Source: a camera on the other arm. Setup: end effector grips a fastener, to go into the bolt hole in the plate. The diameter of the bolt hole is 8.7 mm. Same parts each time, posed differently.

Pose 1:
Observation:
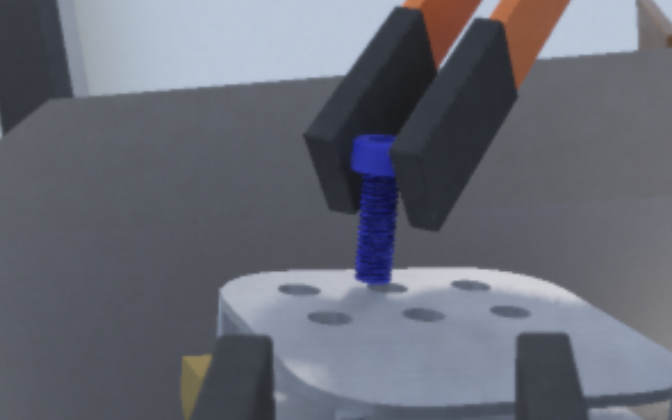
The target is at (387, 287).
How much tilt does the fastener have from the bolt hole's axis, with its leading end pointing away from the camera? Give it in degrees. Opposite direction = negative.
0
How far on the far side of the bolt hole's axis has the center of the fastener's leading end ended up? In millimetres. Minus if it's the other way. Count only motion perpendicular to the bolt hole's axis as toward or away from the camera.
-1
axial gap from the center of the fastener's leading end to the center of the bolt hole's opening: 2 mm

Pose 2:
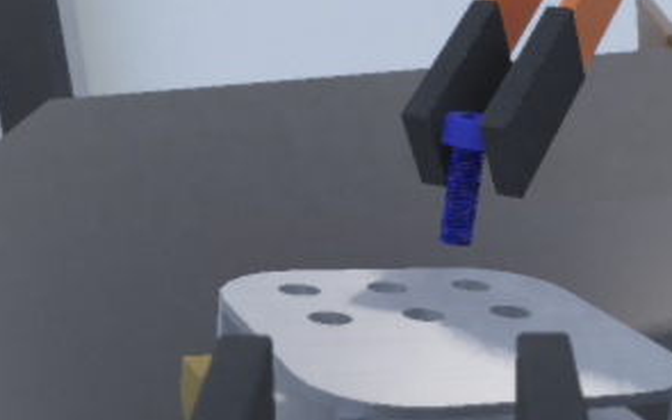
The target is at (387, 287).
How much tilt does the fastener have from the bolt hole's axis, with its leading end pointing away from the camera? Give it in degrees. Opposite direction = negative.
+1
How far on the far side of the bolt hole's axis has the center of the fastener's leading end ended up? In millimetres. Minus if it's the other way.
+32
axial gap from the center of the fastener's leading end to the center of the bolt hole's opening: 3 mm

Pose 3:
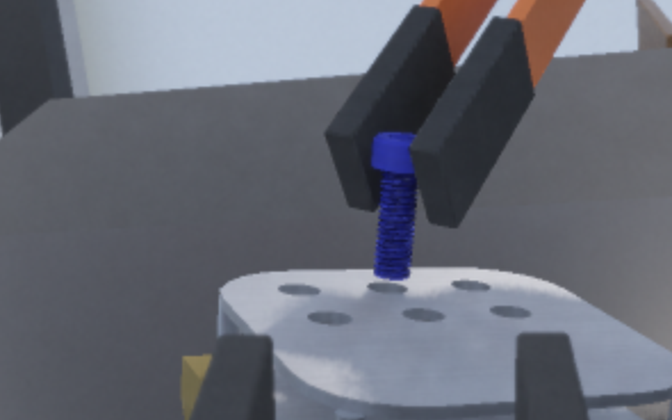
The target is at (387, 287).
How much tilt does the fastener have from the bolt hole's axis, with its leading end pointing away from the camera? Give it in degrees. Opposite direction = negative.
0
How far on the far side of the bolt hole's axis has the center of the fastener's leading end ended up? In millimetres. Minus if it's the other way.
+1
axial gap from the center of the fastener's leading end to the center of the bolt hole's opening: 2 mm

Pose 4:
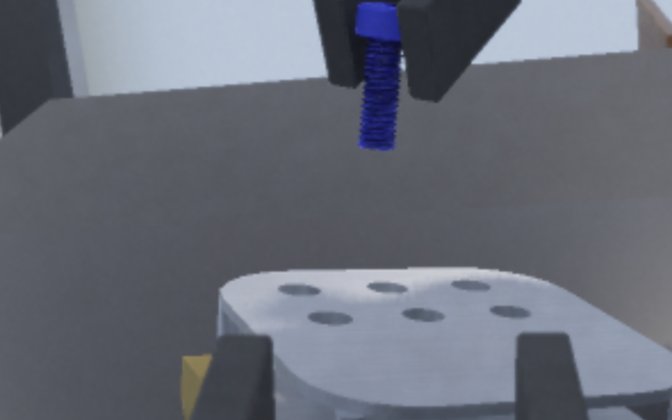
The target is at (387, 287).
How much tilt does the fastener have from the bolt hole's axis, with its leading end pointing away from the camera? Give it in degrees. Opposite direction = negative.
0
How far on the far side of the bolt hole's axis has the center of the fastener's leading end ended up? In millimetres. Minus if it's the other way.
+7
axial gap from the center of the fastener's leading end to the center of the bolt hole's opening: 28 mm

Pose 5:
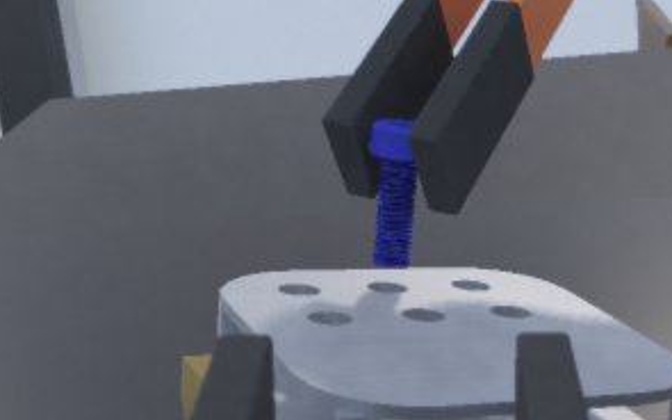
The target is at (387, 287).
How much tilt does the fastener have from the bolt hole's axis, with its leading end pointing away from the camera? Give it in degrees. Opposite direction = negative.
0
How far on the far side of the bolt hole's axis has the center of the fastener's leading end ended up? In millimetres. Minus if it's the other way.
0
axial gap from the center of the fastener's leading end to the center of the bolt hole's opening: 5 mm

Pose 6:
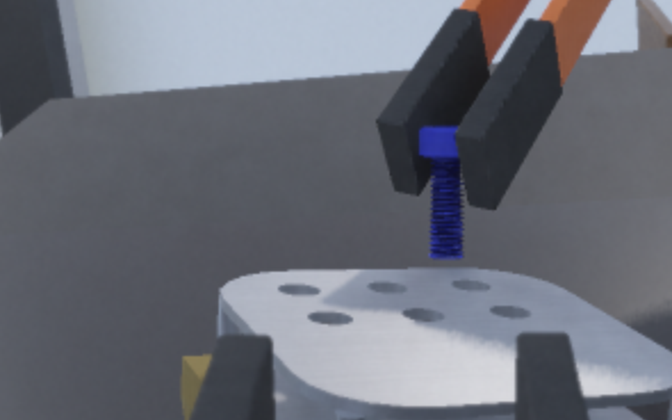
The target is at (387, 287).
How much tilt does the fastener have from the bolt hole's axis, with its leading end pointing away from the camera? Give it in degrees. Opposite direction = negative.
-7
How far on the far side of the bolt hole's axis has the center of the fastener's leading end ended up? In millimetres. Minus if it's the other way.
+25
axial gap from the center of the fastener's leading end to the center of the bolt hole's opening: 1 mm

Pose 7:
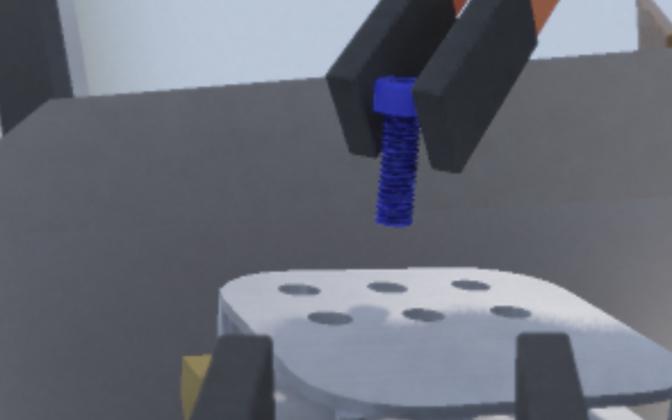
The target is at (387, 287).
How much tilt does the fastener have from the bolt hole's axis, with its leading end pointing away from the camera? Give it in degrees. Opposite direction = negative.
0
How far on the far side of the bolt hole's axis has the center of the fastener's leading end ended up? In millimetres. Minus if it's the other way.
0
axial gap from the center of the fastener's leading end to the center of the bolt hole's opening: 14 mm

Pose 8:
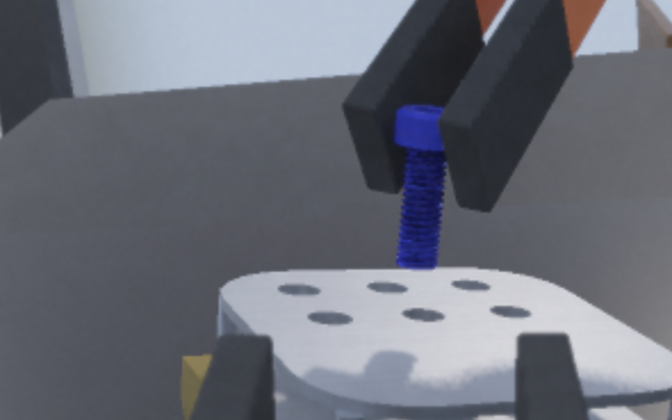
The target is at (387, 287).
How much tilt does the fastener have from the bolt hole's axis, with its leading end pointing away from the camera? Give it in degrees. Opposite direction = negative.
0
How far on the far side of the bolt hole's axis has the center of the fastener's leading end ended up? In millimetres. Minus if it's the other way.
-28
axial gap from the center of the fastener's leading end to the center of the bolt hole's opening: 13 mm
